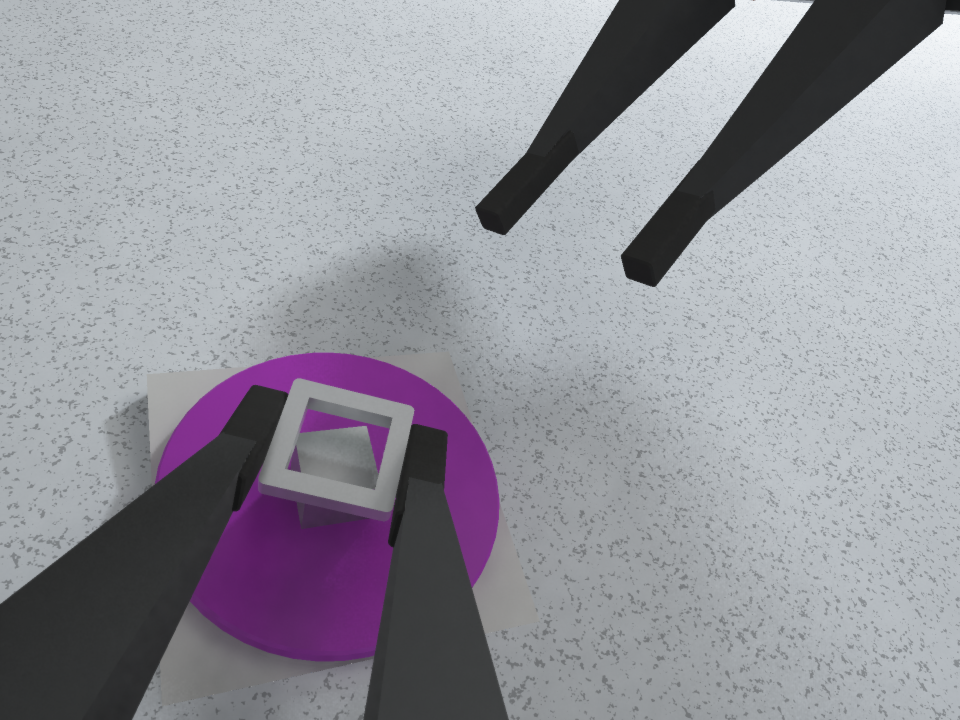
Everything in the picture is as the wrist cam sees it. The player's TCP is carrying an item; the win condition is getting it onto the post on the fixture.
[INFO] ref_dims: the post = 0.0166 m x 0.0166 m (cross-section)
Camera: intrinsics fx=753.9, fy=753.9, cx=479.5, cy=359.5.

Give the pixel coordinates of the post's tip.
(337, 460)
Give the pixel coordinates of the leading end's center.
(339, 452)
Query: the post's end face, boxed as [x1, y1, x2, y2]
[294, 425, 381, 498]
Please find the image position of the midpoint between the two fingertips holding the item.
(347, 423)
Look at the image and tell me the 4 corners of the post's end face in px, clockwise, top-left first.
(294, 433), (366, 425), (381, 487), (305, 498)
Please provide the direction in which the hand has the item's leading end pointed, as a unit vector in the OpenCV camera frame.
[-0.24, 0.62, 0.74]
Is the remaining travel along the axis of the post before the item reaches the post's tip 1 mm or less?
No
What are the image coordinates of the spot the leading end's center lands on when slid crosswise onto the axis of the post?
(340, 445)
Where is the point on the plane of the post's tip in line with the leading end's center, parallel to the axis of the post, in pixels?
(336, 468)
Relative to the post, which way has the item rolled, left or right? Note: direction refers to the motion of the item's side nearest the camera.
Left
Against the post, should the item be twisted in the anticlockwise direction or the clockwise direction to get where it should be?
anticlockwise
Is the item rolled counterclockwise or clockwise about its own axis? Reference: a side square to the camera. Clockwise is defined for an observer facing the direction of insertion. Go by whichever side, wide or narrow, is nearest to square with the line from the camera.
Clockwise
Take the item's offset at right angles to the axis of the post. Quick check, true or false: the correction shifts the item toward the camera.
False
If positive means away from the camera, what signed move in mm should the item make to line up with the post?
+2.0 mm
